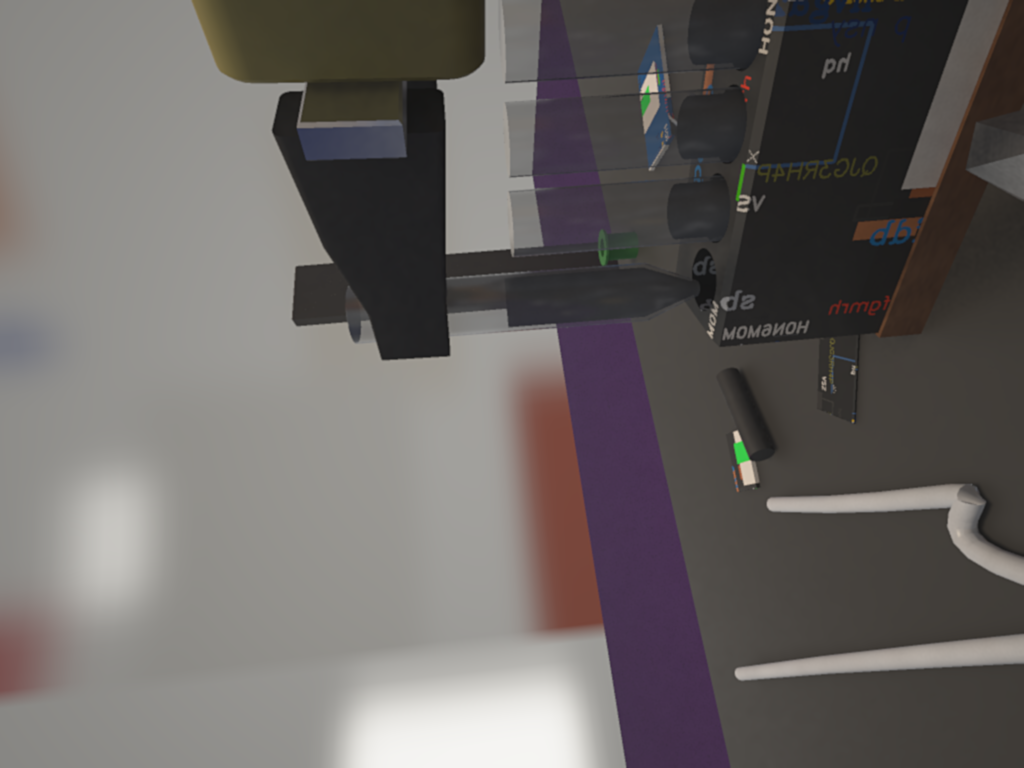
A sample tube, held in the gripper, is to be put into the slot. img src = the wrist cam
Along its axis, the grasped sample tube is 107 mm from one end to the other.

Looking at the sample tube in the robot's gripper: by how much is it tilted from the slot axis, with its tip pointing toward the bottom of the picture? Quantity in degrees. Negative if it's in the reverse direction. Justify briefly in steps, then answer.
Tip at (697, 288)
50 mm back along its center line: (536, 300)
If it were straight, that would be at (537, 301)
The difference has a component of 0.9 px toward the top of the picture
At about 3.28 px/mm, that's 0.9 / 3.28 = 0.3 mm
Its back end leans asin(0.3 / 50) = 0° that way
Answer: 0
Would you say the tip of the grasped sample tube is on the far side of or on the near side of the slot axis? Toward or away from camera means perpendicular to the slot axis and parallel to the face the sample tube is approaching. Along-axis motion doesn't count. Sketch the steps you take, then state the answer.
Tip at (697, 288), slot at (703, 279)
Gap along the axis ≈ 1.4 mm
Pushed straight in, it lands at (701, 287)
Its miss has a component of 1.9 px to the far side
Scale that way ≈ 1.28 px/mm
Offset = 1.9 / 1.28 = 1.5 mm
Answer: far side
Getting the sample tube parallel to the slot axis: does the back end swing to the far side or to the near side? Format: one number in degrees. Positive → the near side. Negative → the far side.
2
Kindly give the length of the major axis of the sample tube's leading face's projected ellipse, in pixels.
14
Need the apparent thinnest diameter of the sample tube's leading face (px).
5
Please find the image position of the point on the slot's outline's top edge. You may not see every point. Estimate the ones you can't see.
(702, 248)
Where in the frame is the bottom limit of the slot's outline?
(704, 310)
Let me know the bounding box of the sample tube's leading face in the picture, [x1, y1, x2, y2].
[694, 280, 699, 295]
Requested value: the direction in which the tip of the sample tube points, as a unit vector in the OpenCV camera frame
[1.00, -0.08, 0.02]
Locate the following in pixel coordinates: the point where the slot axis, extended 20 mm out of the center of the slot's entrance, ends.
(639, 285)
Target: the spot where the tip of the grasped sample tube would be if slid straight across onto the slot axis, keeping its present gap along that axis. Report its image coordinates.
(698, 280)
